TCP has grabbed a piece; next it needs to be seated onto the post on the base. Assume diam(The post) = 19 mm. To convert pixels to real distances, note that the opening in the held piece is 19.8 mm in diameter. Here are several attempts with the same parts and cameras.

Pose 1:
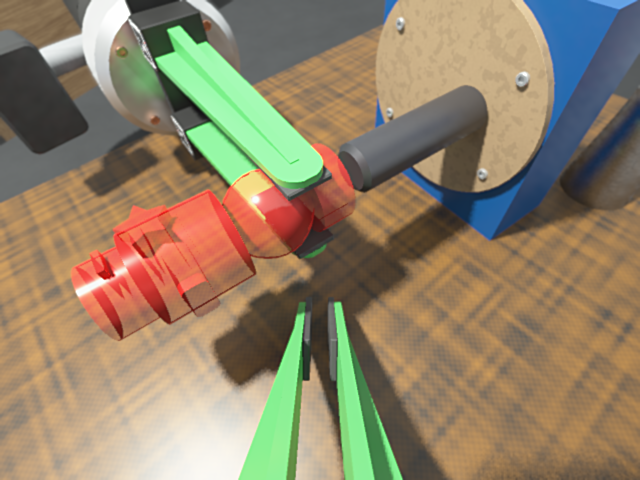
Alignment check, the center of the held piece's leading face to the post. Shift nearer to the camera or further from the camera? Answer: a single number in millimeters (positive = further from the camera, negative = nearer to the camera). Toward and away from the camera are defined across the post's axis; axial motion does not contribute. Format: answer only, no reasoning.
0.0
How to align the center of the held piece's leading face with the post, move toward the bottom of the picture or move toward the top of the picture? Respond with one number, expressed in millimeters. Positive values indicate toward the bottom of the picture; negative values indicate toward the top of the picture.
0.0
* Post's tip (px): x=350, y=171
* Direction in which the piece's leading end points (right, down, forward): [0.82, -0.48, 0.31]

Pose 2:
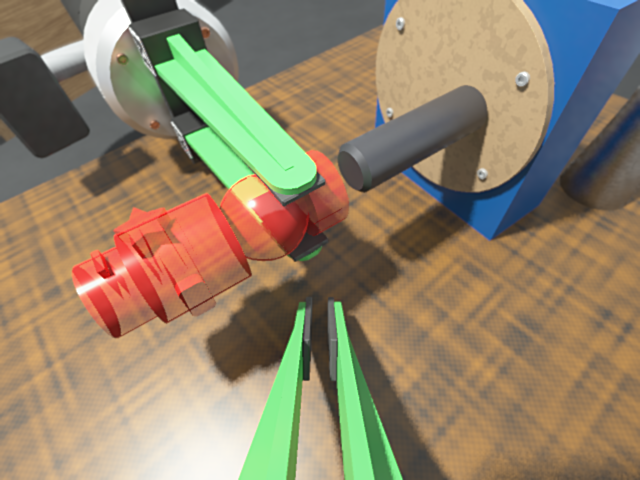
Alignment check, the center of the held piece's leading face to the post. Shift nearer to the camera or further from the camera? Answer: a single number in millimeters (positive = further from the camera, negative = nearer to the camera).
-4.2
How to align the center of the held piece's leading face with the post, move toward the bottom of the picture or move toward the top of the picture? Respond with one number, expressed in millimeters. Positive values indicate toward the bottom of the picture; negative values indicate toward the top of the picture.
-0.9
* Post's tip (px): x=350, y=171
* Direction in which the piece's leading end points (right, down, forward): [0.82, -0.47, 0.32]

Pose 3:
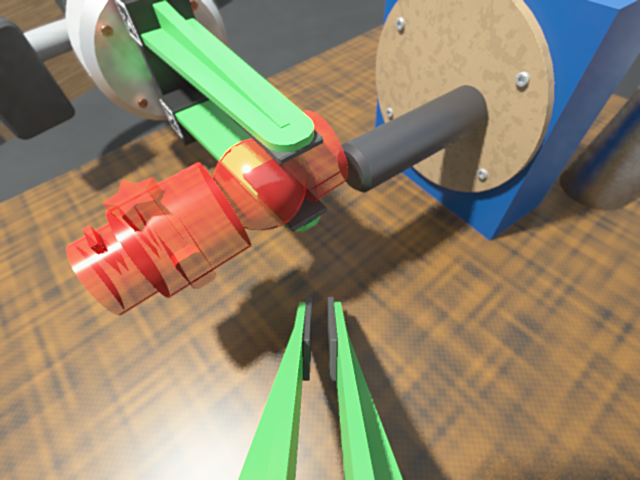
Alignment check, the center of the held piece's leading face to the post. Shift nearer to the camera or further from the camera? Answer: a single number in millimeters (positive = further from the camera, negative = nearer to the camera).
0.6
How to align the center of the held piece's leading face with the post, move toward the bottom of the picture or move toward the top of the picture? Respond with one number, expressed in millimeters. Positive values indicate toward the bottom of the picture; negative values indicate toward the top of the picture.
10.9
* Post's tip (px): x=350, y=171
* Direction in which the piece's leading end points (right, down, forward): [0.80, -0.53, 0.27]

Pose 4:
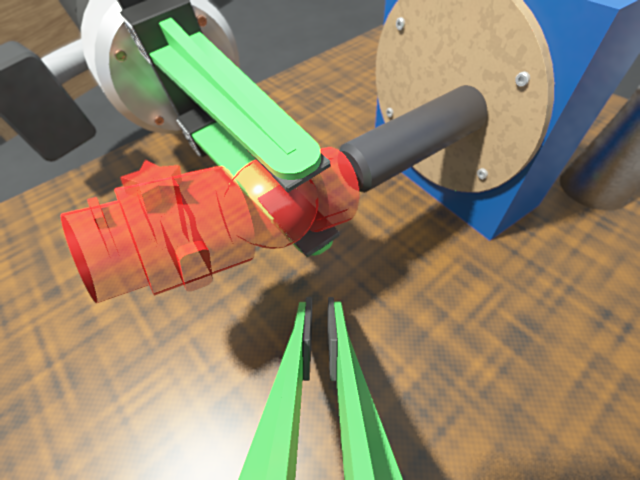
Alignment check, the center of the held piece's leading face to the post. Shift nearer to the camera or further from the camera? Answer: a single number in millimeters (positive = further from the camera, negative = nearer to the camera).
-3.1
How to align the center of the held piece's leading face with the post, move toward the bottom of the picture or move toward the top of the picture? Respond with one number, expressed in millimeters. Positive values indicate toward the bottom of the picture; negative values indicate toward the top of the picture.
-2.2
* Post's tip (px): x=350, y=171
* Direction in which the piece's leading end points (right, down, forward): [0.83, -0.31, 0.47]
